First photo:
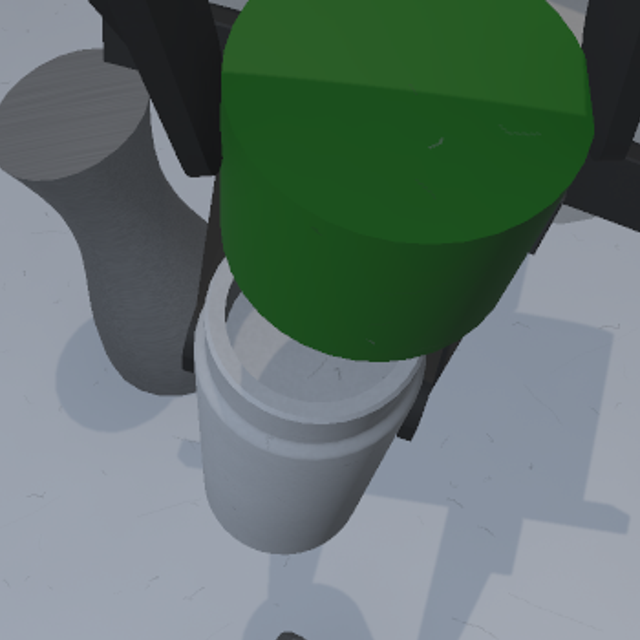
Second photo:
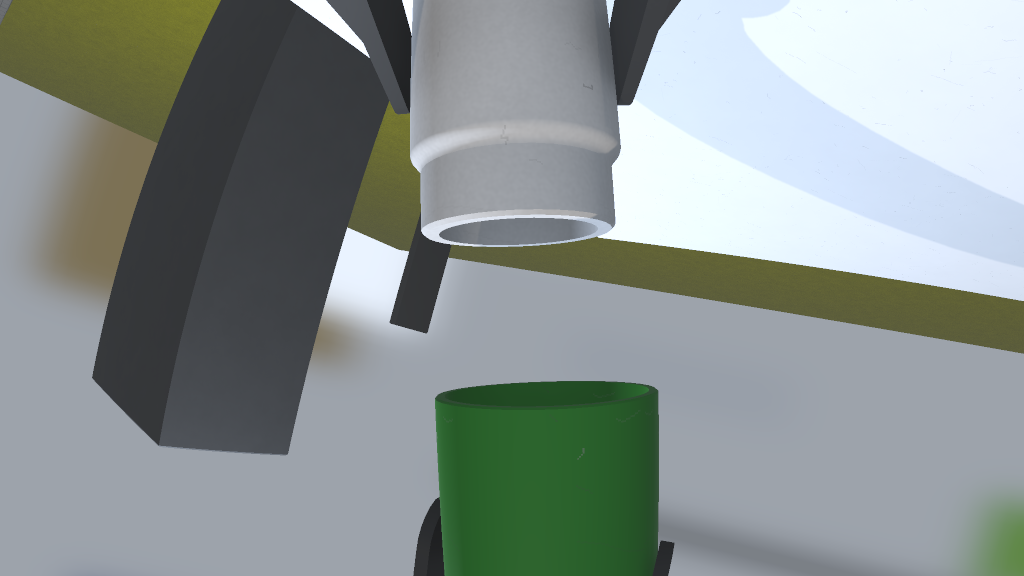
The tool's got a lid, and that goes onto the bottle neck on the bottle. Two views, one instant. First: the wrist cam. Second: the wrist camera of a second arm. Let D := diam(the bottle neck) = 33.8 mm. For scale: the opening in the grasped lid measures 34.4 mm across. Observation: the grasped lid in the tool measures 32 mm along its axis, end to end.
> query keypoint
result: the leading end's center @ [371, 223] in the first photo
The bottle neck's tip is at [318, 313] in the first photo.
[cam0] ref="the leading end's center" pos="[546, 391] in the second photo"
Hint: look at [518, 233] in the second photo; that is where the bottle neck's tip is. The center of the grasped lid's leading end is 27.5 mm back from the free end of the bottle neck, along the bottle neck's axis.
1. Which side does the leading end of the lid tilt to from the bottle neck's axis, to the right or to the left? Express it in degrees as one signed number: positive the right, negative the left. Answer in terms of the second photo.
0
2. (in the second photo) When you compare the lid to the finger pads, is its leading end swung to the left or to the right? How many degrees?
Left, 10 deg
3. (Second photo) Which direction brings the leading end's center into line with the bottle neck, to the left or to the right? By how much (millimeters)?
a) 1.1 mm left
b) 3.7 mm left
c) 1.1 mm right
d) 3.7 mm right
b
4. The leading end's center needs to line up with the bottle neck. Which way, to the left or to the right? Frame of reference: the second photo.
Left
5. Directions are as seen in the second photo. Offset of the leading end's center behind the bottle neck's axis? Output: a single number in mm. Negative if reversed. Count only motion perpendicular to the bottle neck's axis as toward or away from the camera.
-2.1
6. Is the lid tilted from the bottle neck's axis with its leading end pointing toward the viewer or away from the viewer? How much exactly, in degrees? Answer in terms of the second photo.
0 deg
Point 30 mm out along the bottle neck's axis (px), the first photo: [340, 219]
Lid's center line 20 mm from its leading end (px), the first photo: [395, 139]
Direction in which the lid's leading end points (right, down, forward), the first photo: [-0.20, 0.20, 0.96]
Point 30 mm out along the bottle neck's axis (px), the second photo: [525, 406]
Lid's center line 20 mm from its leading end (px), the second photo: [549, 505]
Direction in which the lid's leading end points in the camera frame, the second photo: [-0.03, -1.00, 0.07]
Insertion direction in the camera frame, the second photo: [-0.04, -1.00, 0.08]
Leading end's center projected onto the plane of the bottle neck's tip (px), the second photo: [539, 230]
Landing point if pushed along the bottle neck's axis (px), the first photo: [346, 308]
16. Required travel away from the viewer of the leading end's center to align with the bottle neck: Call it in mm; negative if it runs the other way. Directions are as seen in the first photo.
-2.0
